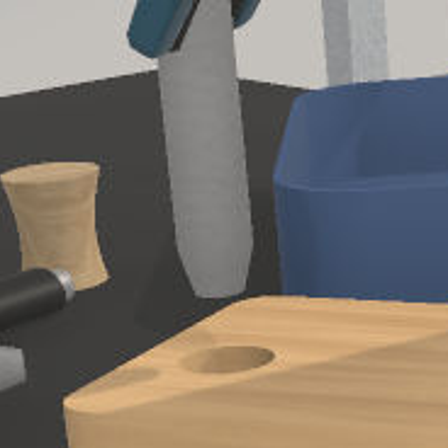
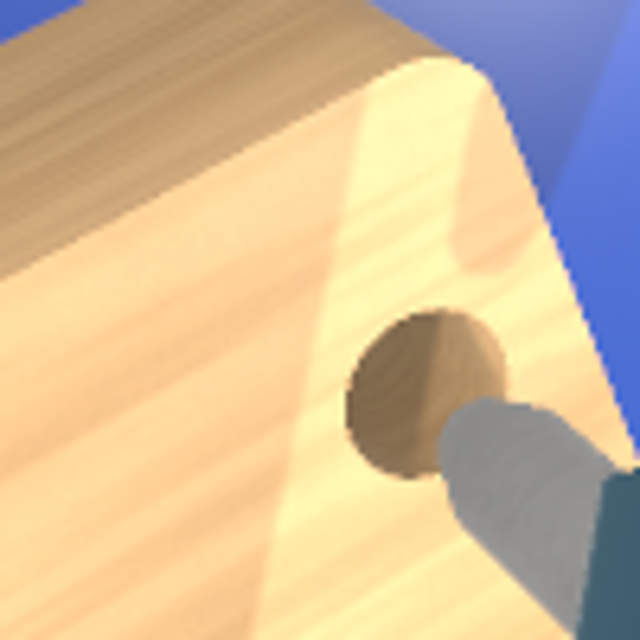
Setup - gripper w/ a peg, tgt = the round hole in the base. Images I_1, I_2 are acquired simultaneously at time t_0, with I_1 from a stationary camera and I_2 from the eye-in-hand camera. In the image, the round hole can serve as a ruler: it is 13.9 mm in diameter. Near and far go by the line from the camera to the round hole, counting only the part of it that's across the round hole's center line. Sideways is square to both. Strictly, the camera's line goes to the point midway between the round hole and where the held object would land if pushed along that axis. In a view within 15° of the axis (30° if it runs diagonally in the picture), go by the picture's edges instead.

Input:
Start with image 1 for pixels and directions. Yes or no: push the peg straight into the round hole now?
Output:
Yes. It's lined up and straight, so guide it straight in.
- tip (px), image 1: (219, 291)
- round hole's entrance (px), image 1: (226, 359)
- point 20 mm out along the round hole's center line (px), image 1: (212, 221)
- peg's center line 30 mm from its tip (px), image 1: (198, 76)
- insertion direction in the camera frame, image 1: [0.08, 0.92, 0.39]
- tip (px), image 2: (479, 442)
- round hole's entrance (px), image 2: (427, 394)
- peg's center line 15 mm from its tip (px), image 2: (566, 522)
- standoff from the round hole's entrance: 10.1 mm
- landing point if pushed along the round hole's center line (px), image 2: (427, 394)
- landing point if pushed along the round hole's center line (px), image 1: (226, 359)
